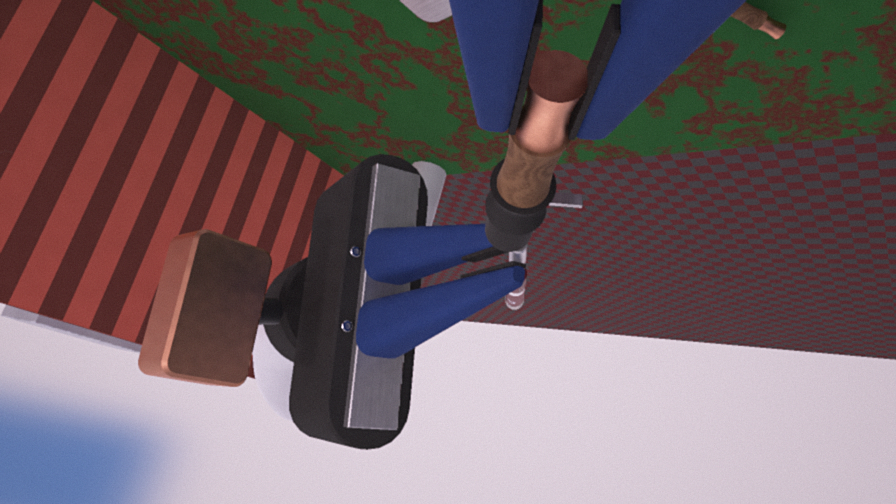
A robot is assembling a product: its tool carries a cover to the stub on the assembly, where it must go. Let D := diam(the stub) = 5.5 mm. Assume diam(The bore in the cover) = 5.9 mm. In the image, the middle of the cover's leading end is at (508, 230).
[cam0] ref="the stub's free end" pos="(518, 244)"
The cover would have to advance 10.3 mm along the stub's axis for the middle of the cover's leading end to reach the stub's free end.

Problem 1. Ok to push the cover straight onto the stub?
Not yet. Swing the cover's tail end 6° left and 6° toward the camera, pivoting on its leading end. Shift the cover 3.1 mm right and 1.1 mm toward the camera. Then slide it straight on.
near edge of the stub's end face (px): (518, 251)
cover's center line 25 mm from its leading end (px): (520, 192)
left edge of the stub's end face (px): (510, 244)
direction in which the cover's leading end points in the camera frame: [-0.03, 0.34, 0.94]
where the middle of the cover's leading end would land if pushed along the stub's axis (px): (508, 240)
